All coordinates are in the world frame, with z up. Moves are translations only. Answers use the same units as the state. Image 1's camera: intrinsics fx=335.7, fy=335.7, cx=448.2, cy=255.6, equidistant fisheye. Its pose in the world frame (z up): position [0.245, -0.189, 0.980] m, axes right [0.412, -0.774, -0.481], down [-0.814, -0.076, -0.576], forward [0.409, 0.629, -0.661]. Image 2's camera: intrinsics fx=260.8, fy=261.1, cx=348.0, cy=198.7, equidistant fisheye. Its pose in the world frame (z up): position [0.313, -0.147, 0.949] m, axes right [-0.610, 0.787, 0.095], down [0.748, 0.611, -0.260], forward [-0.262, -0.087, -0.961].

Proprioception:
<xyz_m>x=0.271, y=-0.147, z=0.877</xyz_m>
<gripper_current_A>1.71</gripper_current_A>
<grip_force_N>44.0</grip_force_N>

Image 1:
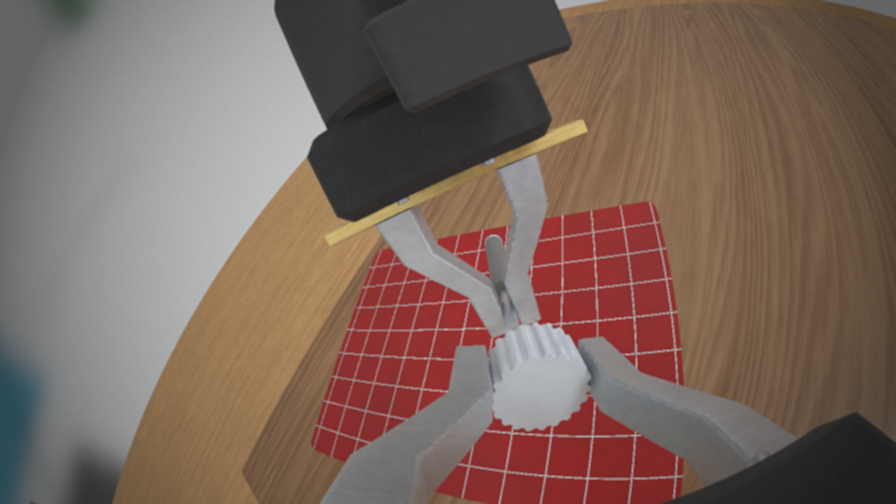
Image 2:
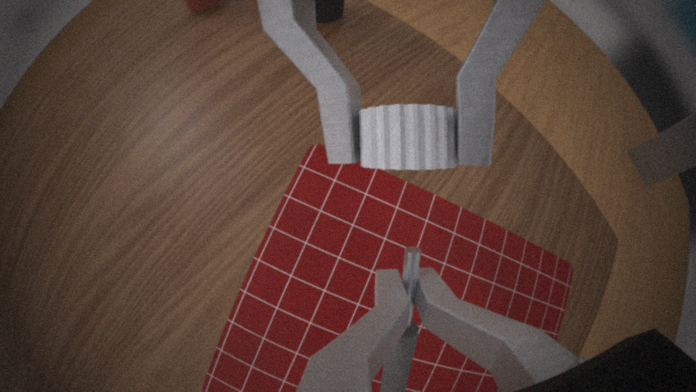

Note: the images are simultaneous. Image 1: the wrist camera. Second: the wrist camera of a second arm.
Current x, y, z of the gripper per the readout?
x=0.271, y=-0.147, z=0.877

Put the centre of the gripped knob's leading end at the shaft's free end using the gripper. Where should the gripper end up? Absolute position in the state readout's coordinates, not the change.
x=0.288, y=-0.127, z=0.860

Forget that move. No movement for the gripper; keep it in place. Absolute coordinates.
x=0.271, y=-0.147, z=0.877
